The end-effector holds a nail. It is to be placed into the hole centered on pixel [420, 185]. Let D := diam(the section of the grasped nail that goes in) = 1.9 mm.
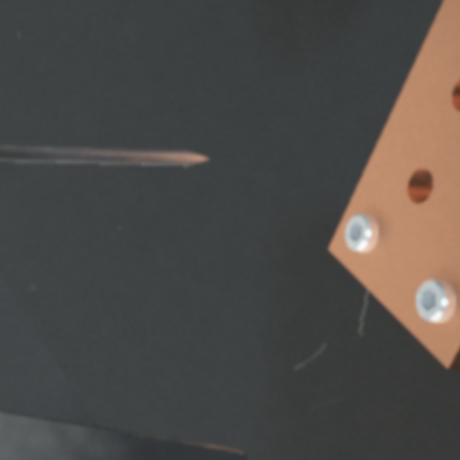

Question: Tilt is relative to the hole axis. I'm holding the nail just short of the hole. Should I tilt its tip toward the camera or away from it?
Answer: Toward the camera.
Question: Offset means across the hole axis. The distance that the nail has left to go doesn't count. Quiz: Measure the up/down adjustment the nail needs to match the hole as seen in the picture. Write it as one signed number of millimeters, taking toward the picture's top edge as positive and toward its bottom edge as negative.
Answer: +1 mm
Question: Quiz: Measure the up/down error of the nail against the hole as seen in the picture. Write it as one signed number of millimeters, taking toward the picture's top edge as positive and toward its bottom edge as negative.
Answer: -1 mm
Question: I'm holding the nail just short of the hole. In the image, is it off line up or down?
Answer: down
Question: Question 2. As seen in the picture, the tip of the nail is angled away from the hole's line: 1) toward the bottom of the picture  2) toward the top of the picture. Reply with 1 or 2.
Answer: 2
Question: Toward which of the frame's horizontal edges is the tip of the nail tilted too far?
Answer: Toward the top edge
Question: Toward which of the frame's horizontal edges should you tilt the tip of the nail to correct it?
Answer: Toward the bottom edge
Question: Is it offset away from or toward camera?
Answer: Away
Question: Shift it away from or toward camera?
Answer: Toward
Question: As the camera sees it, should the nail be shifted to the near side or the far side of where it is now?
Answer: the near side
